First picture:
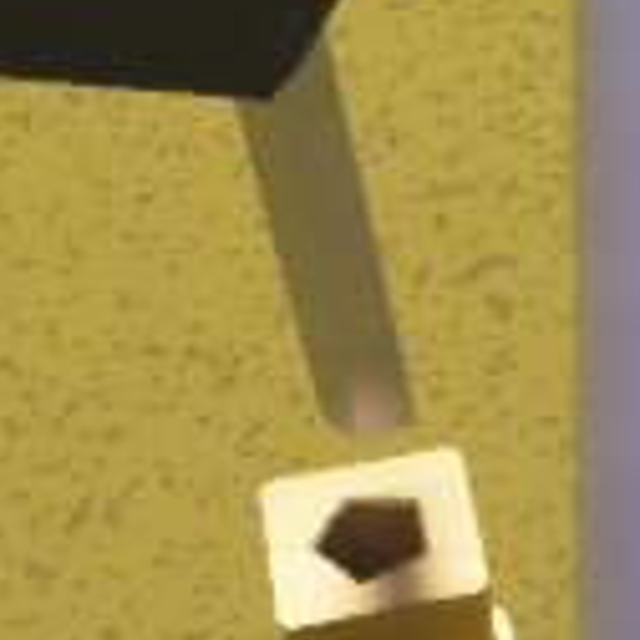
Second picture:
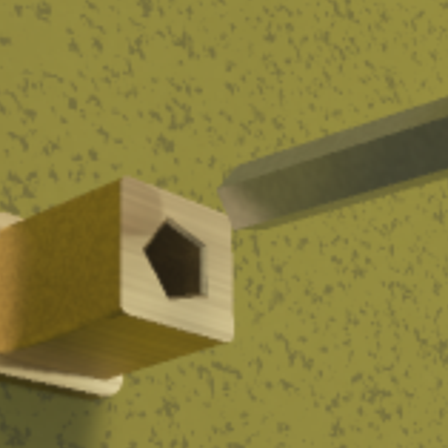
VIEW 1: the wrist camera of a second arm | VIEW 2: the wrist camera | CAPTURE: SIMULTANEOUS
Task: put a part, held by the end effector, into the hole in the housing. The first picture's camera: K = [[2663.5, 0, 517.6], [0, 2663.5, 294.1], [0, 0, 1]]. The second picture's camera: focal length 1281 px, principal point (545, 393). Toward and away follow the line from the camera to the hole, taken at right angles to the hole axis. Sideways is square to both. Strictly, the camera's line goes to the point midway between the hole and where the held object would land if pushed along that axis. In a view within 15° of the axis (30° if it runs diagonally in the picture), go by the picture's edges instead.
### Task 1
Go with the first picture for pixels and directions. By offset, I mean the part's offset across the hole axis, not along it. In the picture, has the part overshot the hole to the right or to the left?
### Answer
It has overshot to the right.
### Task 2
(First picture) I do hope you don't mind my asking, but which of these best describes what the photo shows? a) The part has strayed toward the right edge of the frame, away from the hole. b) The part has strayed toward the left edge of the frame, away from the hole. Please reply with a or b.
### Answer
a
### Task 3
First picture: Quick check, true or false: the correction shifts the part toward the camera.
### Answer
True
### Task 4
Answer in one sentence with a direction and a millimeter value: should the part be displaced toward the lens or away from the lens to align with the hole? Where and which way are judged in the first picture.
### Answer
It should be displaced 6 mm toward the lens.
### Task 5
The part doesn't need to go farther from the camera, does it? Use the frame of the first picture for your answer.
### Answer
No, it doesn't.
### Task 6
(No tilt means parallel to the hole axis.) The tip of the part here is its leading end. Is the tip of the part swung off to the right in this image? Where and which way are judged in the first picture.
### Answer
Yes.
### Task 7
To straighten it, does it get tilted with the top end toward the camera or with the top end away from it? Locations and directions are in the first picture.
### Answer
Top away
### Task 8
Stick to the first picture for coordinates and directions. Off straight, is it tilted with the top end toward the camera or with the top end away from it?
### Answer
Top toward
